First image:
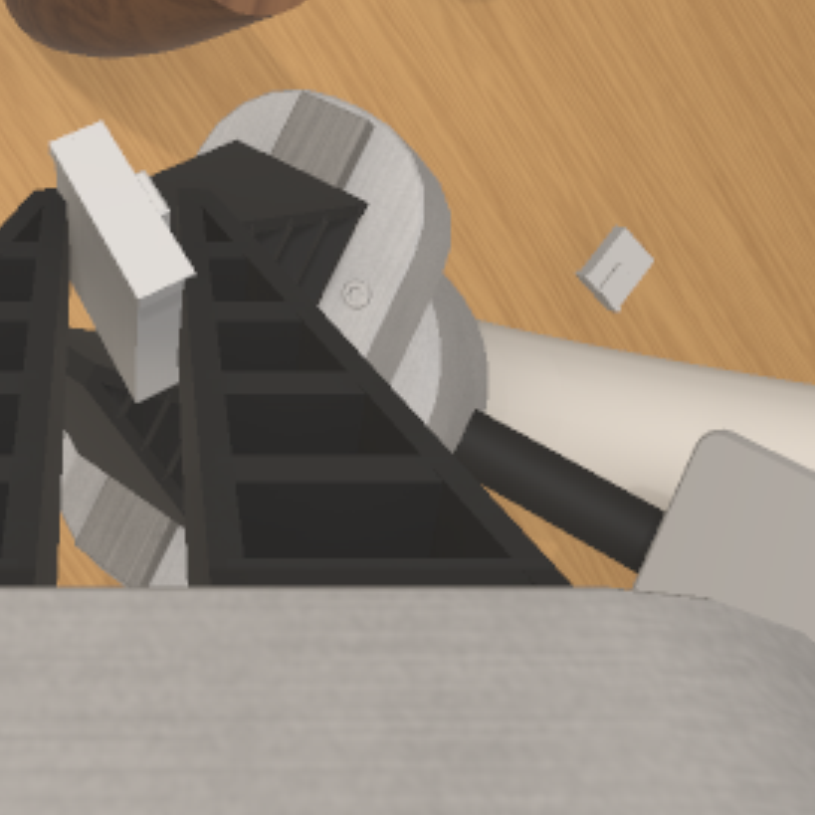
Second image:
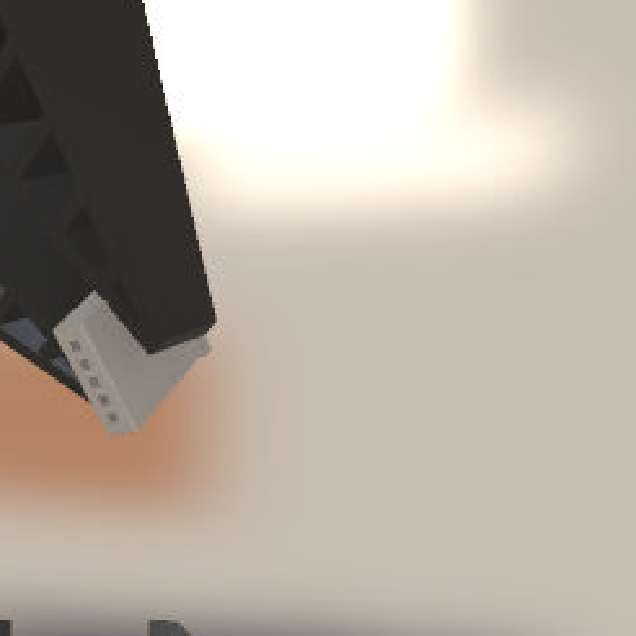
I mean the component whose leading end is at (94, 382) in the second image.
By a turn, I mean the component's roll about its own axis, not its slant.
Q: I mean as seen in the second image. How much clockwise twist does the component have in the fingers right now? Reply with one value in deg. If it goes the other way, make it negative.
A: 27
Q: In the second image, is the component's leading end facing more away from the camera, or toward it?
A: Toward
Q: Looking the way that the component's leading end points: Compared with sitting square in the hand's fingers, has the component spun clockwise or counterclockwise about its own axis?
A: Counterclockwise
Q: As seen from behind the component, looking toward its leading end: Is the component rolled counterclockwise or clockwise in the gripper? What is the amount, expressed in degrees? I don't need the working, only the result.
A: 27 degrees counterclockwise
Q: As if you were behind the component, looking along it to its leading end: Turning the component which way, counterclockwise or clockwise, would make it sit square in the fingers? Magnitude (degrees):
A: 27 degrees clockwise
